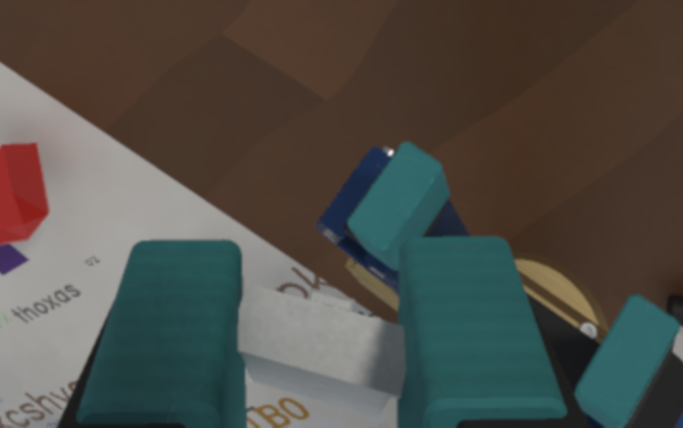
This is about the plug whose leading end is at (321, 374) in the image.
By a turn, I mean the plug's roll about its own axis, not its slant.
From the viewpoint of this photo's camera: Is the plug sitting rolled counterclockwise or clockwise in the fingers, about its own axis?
clockwise

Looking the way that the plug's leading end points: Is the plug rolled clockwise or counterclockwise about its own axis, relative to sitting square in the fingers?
clockwise
